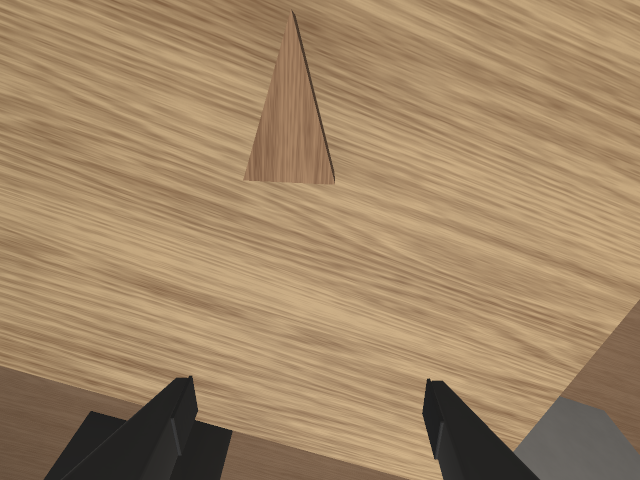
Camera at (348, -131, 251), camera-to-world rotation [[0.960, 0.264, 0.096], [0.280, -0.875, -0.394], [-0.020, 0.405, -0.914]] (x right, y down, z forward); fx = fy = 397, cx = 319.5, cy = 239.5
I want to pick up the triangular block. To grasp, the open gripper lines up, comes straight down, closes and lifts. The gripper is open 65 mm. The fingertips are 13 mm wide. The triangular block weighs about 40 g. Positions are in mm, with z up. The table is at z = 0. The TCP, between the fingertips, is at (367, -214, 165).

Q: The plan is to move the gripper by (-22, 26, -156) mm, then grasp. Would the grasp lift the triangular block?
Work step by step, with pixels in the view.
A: Open fingertips: (244, 162) and (350, 162)
Their height above the table: 10 mm
Way in: clear.
The fingers overlap it by 19 mm from their tips.
Width at the pads: 52 mm
Once gripped, the pads press on it about 15° from head-on.
Weight: about 40 g
Center of mass: (291, 127), 23 mm horizontally from the middle of where it's gripped
The pads can hold that.
Answer: Yes

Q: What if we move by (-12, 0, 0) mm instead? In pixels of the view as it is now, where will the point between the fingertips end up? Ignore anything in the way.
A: (268, 384)

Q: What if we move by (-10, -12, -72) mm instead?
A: (287, 288)
